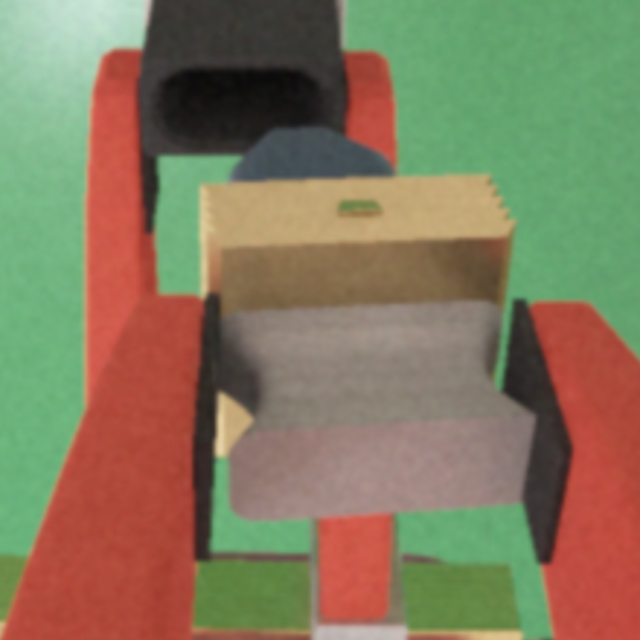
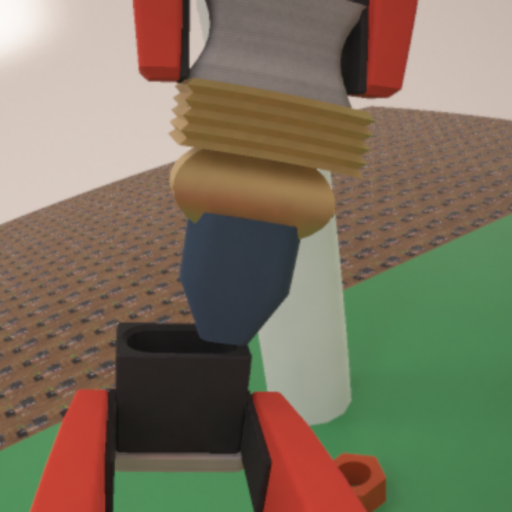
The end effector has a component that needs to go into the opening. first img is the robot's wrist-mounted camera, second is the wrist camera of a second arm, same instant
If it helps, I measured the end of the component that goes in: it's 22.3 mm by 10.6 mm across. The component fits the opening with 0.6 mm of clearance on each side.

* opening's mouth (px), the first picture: (241, 108)
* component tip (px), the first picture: (300, 143)
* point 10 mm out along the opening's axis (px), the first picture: (240, 144)
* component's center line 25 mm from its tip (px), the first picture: (326, 233)
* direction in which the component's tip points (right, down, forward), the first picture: [-0.08, -0.59, 0.80]
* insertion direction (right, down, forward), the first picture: [0.03, -0.65, 0.76]
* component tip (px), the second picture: (224, 338)
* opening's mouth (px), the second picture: (182, 338)
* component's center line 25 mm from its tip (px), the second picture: (246, 220)
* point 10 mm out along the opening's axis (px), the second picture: (184, 294)
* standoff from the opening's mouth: 2.2 mm
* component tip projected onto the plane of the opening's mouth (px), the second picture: (223, 348)
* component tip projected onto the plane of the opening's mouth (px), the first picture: (300, 136)

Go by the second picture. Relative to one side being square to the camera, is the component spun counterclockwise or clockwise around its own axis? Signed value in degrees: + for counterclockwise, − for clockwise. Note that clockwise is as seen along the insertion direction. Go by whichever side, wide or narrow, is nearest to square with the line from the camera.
+12

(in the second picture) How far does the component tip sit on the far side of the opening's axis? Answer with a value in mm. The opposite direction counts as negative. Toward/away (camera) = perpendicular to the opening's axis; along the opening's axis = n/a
-3.3

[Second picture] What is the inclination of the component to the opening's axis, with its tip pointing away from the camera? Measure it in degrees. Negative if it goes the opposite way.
-5
